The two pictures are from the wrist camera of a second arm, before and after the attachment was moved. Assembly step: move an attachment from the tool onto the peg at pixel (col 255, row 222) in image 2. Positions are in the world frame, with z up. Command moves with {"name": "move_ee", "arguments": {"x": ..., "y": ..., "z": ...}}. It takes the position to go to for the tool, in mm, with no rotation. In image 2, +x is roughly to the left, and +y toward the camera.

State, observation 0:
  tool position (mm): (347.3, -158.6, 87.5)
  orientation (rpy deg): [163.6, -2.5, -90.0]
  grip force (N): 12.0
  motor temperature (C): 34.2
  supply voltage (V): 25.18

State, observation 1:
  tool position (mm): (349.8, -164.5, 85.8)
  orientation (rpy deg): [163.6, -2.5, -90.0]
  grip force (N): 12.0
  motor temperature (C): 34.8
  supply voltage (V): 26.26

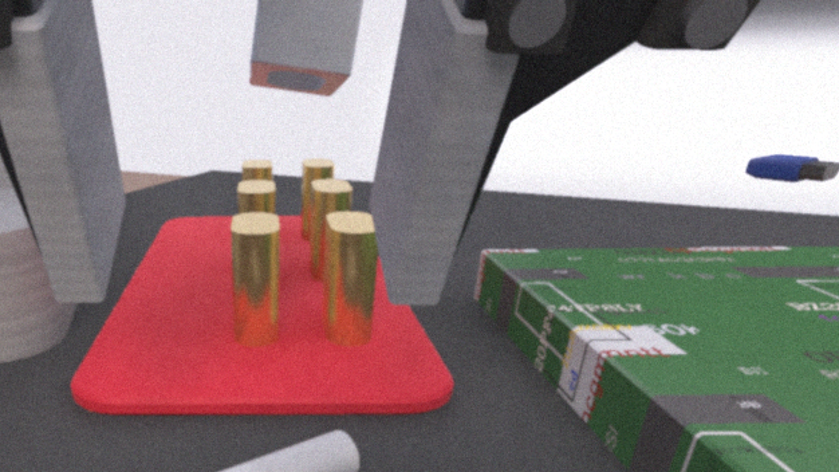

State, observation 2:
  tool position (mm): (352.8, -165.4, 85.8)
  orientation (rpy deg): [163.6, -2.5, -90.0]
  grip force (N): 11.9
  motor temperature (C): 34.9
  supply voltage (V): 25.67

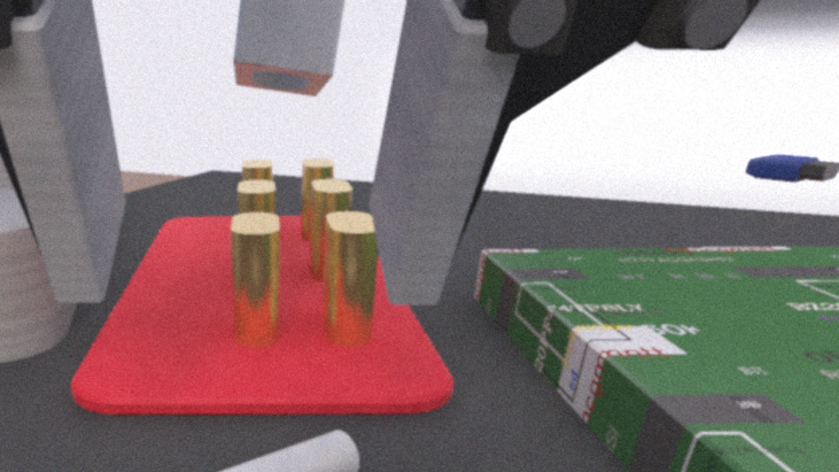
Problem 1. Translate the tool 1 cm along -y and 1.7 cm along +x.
{"name": "move_ee", "arguments": {"x": 369.8, "y": -175.4, "z": 85.8}}
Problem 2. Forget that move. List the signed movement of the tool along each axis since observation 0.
(5.5, -6.8, -1.7)
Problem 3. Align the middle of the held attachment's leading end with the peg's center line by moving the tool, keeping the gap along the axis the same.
{"name": "move_ee", "arguments": {"x": 357.6, "y": -165.4, "z": 85.8}}
